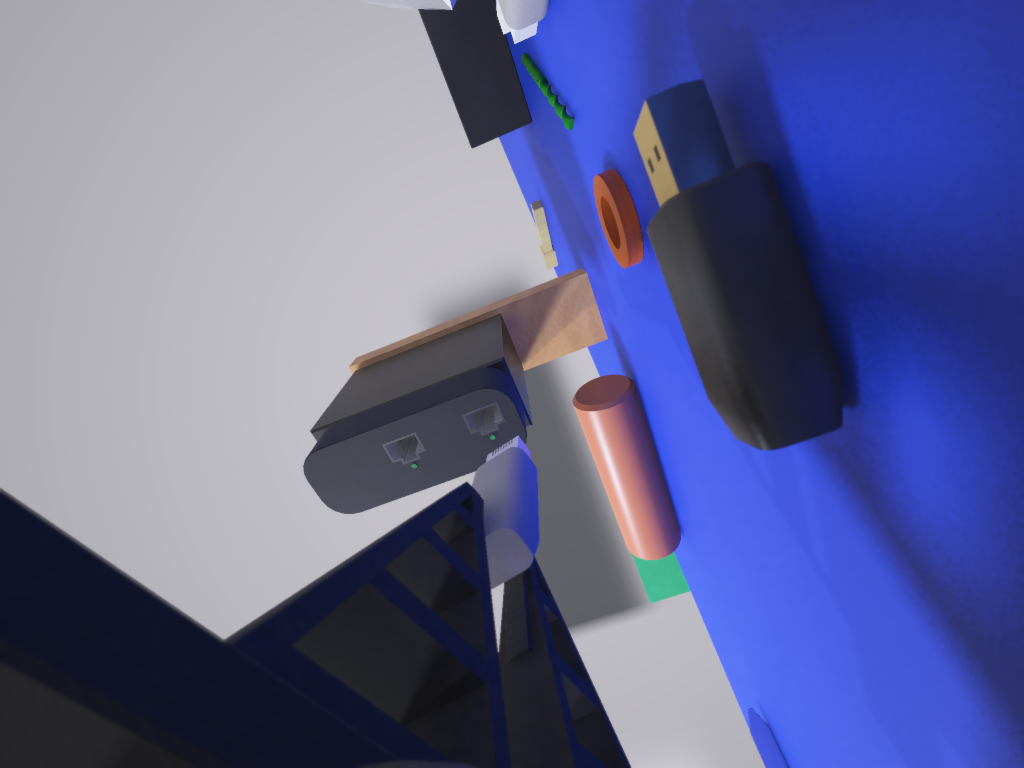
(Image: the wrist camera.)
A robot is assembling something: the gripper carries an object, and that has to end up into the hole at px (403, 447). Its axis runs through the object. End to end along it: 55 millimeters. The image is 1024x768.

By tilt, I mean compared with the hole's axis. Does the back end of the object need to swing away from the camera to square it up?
Yes
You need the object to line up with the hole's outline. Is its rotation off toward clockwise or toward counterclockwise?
It's off toward counterclockwise.
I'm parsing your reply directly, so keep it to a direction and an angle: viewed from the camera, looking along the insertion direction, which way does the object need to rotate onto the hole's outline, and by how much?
clockwise 13°
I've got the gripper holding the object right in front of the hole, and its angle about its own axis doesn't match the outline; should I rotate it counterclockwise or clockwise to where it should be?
Rotate it 13° clockwise.
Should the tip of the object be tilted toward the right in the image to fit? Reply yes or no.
no
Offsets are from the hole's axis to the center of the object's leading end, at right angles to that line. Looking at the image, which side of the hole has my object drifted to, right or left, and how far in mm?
Right, 35 mm
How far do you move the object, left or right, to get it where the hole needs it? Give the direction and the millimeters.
35 mm left
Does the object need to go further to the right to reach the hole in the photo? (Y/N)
N
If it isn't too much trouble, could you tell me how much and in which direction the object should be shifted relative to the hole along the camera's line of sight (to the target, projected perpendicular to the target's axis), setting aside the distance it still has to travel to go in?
20 mm away from the camera
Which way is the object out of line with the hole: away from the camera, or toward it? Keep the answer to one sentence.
It is out of line toward the camera.
